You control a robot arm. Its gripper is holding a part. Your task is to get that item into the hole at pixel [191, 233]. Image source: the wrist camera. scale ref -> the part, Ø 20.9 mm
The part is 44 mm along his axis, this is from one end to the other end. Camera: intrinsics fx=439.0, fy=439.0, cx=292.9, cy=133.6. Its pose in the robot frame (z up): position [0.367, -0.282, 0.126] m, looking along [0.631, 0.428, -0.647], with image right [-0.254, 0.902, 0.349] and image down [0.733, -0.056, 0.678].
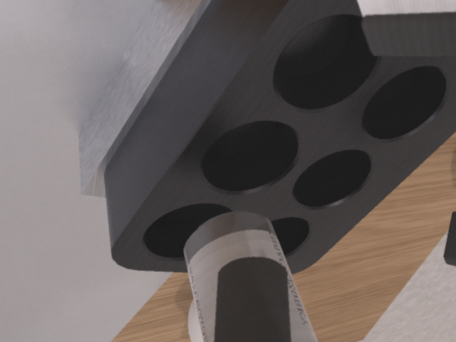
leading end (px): (227,233)
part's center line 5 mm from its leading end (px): (232,251)
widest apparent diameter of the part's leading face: 73 px
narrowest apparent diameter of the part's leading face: 38 px
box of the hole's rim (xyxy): [144, 205, 235, 259]
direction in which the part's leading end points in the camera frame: [-0.35, -0.68, 0.65]
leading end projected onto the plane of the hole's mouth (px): (213,187)

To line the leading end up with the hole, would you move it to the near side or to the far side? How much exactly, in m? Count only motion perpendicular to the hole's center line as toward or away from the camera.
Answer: far side, 0.0173 m

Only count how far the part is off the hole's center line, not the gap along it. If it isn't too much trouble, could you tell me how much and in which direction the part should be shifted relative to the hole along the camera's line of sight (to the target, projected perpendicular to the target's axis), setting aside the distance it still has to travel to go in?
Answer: 17.3 mm away from the camera

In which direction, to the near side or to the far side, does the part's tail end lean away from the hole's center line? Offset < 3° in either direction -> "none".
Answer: none

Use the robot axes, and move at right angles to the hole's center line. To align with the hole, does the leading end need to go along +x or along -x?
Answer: +x

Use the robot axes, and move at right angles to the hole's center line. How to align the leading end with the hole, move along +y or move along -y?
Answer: -y

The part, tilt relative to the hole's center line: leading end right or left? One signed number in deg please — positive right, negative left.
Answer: 0

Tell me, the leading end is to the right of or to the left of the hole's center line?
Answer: right

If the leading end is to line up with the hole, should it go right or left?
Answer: left

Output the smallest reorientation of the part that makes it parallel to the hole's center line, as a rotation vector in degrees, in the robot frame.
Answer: [0, 0, 0]
